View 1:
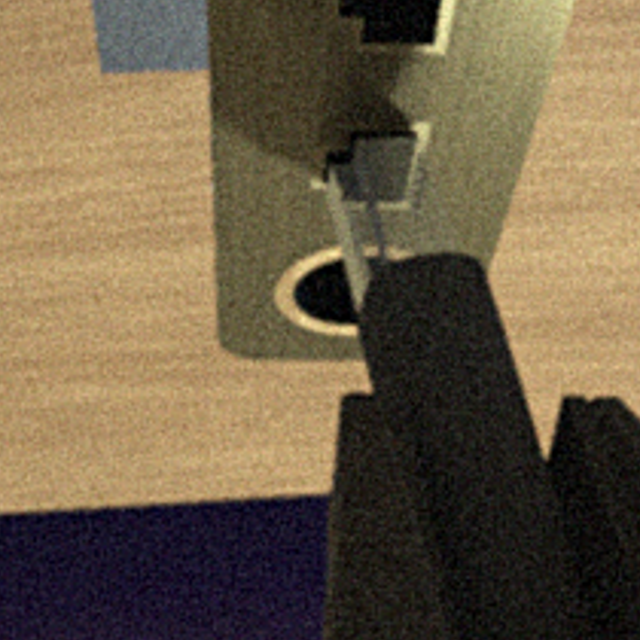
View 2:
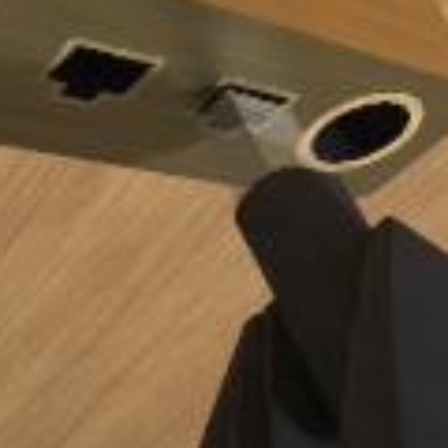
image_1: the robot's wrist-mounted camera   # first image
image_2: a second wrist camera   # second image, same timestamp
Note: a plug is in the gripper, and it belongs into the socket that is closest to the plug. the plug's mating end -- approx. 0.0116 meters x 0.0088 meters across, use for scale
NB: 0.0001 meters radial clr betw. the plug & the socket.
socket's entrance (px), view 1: (378, 167)
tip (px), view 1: (381, 173)
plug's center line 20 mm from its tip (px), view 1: (431, 340)
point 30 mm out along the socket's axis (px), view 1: (404, 428)
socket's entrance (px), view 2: (243, 105)
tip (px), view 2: (242, 113)
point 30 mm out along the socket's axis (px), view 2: (316, 301)
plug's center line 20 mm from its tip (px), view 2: (304, 227)
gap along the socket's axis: 2 mm
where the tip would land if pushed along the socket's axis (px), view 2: (238, 103)
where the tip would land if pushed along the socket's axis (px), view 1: (379, 161)
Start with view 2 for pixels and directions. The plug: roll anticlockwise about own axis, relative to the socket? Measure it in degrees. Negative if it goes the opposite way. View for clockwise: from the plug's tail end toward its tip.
-2
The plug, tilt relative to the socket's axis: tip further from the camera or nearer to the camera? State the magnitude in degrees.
5° further
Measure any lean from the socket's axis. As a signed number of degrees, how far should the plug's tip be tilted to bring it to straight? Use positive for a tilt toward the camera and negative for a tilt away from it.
+5°
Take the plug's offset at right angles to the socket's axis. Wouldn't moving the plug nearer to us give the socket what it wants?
No
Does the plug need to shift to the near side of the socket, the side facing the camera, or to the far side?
far
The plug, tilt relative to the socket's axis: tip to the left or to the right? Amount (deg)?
7° left
